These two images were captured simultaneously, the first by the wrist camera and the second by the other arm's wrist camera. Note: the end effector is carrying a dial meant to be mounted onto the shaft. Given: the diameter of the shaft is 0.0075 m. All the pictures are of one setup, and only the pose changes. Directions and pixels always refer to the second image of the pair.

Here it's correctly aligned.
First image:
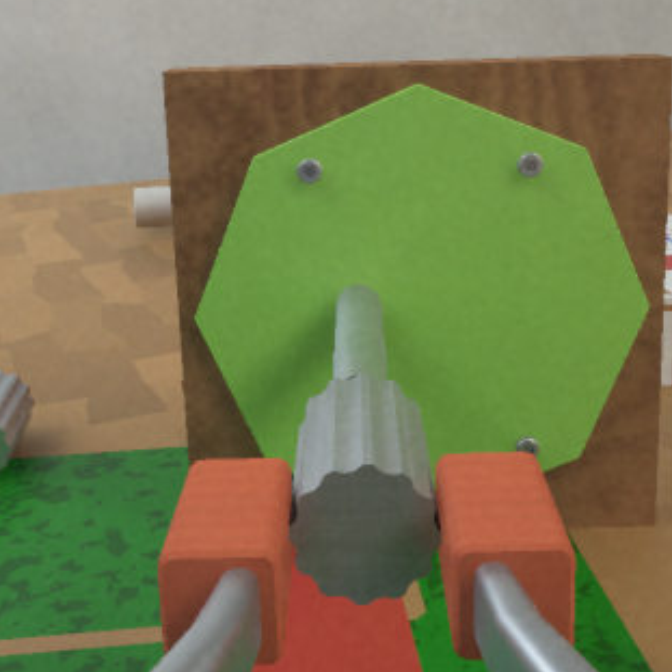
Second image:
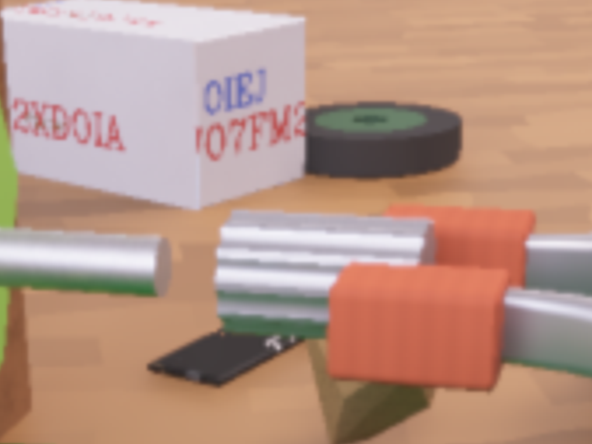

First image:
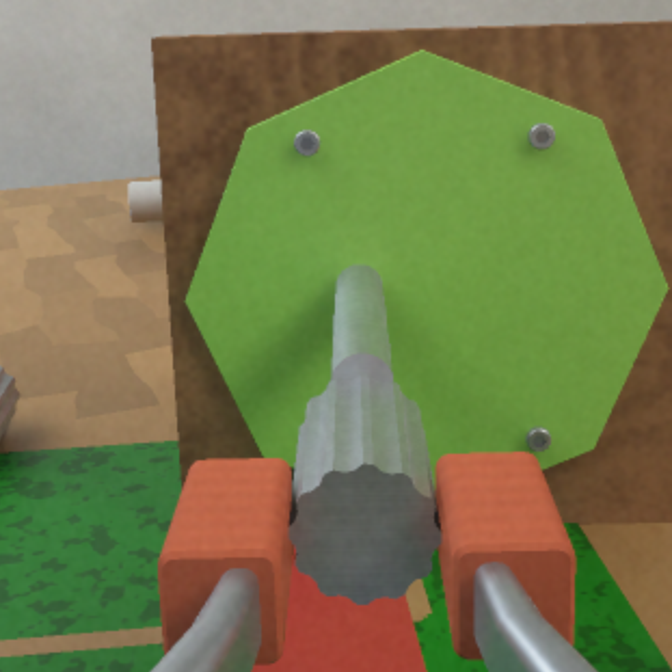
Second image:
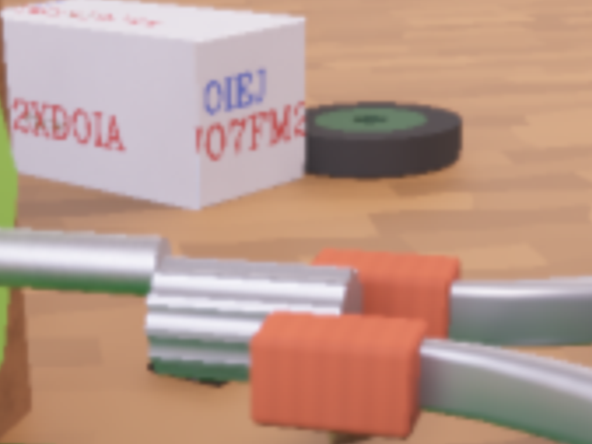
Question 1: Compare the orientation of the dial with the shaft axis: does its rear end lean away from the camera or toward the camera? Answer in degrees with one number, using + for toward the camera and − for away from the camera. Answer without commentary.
0
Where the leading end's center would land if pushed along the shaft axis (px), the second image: (164, 316)
